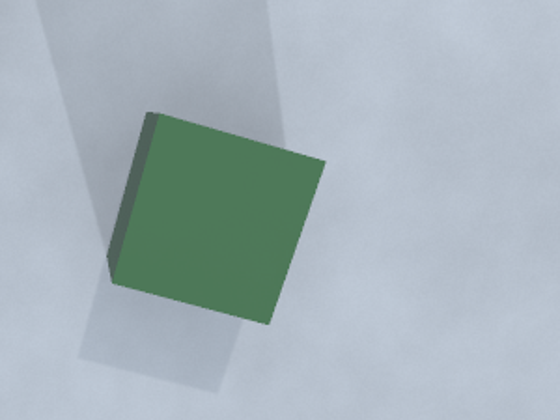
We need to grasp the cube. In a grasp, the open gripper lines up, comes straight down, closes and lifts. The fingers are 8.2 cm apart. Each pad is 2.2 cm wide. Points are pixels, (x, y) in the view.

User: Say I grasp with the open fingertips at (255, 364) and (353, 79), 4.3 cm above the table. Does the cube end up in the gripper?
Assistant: Yes.
